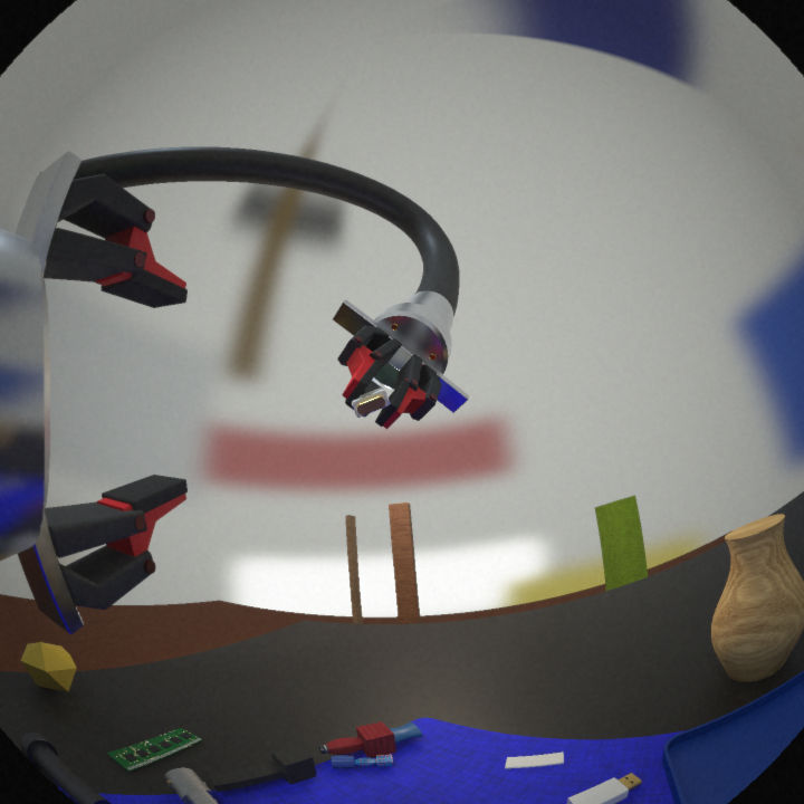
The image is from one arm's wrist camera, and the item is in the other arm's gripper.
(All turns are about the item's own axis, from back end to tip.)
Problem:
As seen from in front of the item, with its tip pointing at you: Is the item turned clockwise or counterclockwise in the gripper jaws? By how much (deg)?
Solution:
31 deg clockwise

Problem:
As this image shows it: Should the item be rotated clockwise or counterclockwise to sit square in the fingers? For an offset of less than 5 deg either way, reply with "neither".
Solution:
Counterclockwise

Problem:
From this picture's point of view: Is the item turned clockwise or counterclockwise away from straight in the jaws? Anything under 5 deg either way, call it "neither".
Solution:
Clockwise

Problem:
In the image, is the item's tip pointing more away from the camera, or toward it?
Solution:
Toward
